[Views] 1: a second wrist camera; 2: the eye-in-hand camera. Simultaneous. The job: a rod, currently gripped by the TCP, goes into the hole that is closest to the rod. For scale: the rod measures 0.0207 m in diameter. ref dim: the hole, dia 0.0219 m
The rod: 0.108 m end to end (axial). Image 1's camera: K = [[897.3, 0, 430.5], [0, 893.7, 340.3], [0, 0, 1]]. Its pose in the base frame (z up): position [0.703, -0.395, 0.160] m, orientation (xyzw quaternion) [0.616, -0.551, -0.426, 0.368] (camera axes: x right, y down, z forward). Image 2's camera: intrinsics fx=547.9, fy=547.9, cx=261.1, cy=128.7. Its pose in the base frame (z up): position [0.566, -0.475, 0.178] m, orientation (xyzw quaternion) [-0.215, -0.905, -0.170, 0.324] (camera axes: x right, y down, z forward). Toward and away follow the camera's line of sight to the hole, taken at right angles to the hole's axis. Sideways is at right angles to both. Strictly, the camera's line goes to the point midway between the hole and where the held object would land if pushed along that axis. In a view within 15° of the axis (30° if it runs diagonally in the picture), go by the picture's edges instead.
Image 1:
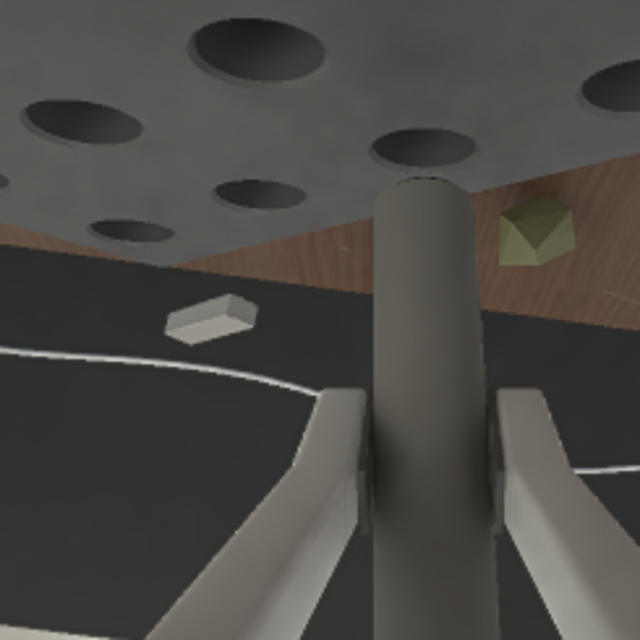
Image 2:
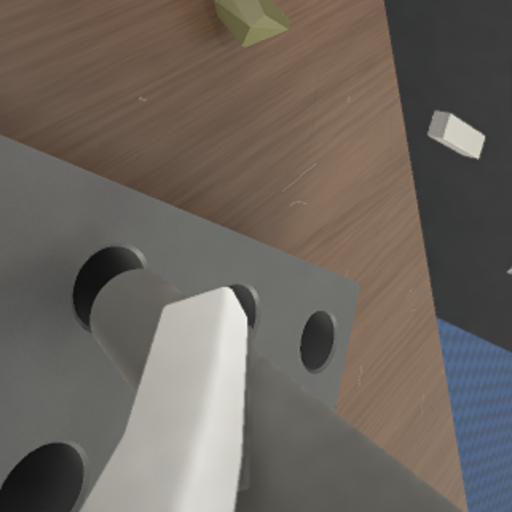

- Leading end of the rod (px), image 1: [423, 201]
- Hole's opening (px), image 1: [424, 152]
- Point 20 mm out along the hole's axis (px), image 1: [424, 241]
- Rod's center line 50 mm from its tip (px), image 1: [430, 427]
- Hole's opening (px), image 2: [113, 288]
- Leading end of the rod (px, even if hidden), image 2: [130, 308]
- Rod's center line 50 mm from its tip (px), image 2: [233, 413]
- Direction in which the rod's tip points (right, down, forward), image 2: [-0.55, -0.09, 0.83]
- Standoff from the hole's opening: 12.3 mm
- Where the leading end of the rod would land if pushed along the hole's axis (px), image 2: [103, 298]
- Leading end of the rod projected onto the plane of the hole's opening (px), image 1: [423, 145]

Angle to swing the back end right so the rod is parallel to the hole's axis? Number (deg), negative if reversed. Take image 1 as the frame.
-1.5

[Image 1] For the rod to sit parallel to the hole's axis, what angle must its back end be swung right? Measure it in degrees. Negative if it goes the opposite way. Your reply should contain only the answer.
-1.5

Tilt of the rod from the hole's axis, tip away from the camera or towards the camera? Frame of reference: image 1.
Away

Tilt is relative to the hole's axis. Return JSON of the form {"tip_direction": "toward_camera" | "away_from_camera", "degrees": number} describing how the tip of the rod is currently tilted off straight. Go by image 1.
{"tip_direction": "away_from_camera", "degrees": 14.8}

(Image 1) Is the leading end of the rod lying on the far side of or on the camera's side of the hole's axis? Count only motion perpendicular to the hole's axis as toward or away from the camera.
Camera's side

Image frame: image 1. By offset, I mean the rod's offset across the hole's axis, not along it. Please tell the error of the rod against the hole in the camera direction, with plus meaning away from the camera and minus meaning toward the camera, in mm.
-3.6 mm

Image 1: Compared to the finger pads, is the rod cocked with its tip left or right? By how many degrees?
Left, 1.6°

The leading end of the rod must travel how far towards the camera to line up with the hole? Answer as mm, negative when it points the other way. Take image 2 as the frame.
-1.7
